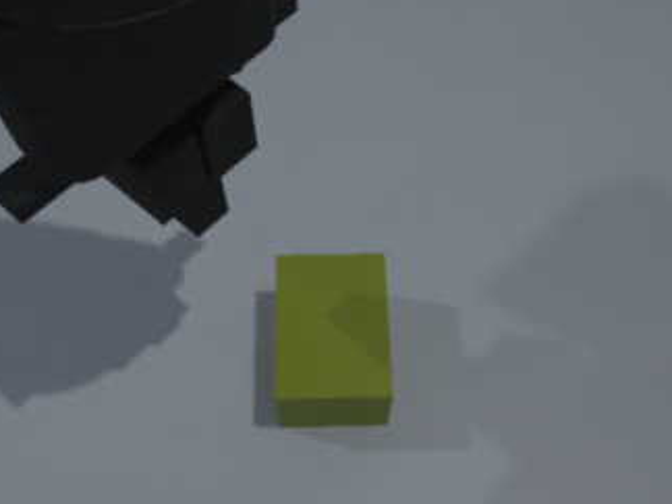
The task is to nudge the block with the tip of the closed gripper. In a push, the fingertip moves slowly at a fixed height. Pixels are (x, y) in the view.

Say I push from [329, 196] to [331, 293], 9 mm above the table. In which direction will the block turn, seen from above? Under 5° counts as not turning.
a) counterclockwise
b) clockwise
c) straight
c
